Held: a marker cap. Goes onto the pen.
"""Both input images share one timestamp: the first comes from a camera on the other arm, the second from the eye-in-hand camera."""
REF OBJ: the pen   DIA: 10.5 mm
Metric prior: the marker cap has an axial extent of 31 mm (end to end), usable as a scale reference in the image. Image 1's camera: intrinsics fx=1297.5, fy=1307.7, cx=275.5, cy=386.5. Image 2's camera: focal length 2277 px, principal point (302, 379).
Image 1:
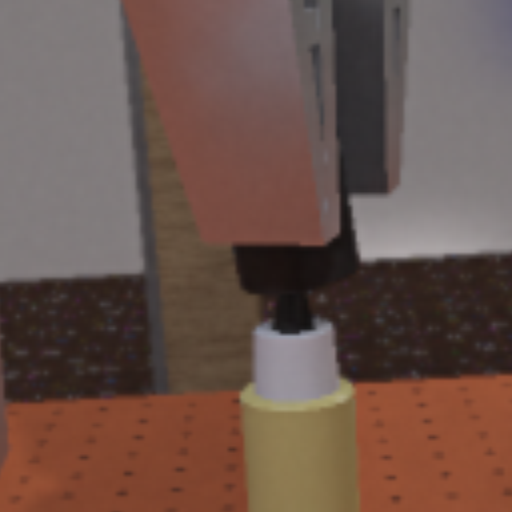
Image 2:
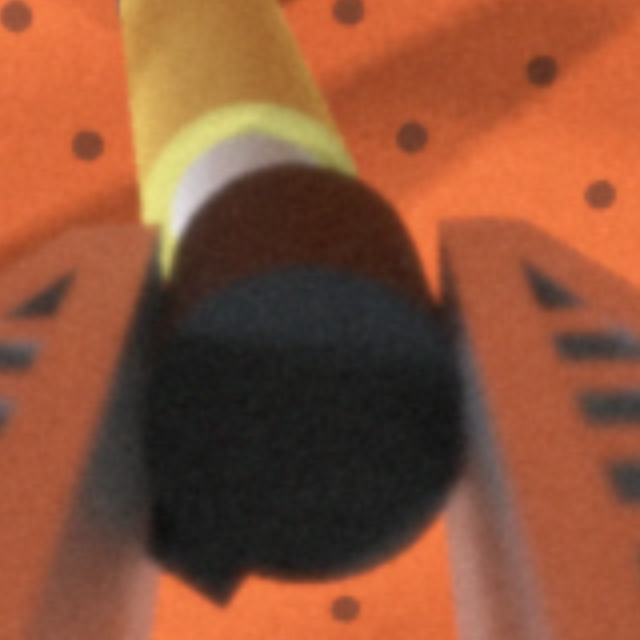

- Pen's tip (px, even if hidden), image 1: (291, 287)
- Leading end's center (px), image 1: (300, 276)
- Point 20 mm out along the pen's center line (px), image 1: (281, 117)
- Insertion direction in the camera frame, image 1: [0.06, 0.95, 0.30]
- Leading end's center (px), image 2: (295, 288)
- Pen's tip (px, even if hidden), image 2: (271, 273)
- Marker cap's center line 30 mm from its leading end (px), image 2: (305, 424)
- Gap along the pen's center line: 1.0 mm
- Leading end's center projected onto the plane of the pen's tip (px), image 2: (293, 283)
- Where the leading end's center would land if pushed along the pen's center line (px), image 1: (300, 285)
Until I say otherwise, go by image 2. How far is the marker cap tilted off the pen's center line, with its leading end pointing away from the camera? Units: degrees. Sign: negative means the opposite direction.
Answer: 6.7
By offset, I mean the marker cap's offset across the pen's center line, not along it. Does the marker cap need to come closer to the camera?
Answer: Yes.
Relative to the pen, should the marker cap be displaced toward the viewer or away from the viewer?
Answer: Toward the viewer
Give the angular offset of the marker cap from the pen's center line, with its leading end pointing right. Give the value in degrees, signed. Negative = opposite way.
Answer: 2.7
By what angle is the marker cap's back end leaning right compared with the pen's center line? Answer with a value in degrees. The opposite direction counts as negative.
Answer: -2.7
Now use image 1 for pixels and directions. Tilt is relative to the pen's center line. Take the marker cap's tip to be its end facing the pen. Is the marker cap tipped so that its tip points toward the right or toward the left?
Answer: Its tip points toward the right.
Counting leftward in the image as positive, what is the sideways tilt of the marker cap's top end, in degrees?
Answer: 7.1°
